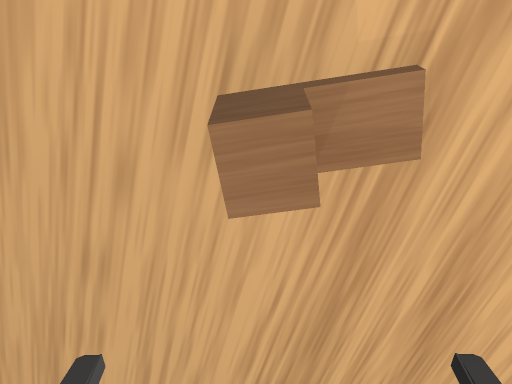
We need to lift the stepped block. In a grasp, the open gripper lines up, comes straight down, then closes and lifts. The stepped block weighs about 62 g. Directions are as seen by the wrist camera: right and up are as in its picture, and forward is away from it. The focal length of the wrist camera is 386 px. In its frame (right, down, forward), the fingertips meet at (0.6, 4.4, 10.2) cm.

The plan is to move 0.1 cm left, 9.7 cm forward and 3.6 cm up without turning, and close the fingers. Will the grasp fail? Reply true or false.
true
